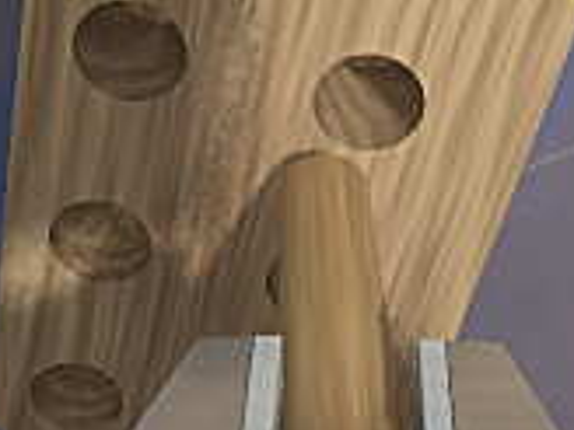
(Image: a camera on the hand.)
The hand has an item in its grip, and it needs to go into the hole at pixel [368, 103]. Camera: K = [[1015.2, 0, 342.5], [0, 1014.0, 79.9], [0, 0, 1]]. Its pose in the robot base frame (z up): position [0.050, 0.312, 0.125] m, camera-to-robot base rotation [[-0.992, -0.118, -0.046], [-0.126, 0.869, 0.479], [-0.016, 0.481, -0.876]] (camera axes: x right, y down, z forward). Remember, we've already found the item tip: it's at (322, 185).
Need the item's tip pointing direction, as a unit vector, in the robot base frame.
[0.08, 0.01, -1.00]
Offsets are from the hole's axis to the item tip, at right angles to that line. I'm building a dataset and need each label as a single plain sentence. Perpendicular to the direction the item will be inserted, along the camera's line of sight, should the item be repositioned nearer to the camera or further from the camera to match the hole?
It should be repositioned nearer to the camera.
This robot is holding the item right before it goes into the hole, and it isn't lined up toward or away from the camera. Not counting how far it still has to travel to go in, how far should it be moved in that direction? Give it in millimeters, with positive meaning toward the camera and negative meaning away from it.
+8.7 mm
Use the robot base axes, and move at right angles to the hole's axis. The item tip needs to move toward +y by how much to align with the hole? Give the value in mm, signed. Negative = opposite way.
-9.1
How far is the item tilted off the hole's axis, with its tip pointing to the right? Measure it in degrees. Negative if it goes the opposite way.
-4
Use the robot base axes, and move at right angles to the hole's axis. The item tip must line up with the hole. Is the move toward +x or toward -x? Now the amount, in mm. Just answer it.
-x, 3.6 mm
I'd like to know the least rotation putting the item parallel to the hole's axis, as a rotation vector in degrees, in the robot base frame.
[-1, 4, 0]
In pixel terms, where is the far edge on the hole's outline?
(367, 150)
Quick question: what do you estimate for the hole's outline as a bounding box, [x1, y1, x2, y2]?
[313, 54, 424, 150]
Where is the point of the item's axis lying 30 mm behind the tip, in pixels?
(338, 401)
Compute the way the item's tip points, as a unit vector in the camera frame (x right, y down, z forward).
[-0.06, -0.48, 0.87]
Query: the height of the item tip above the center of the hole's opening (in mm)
2.5 mm
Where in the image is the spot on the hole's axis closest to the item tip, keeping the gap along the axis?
(368, 116)
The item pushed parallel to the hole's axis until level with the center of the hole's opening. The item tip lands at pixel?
(323, 172)
